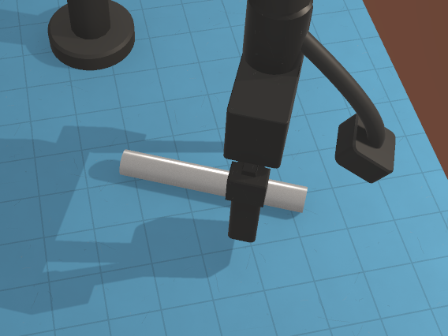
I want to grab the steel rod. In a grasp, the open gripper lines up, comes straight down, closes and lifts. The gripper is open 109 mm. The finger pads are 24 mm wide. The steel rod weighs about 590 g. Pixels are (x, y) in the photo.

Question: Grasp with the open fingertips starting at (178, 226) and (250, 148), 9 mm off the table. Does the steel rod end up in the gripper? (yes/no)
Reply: no
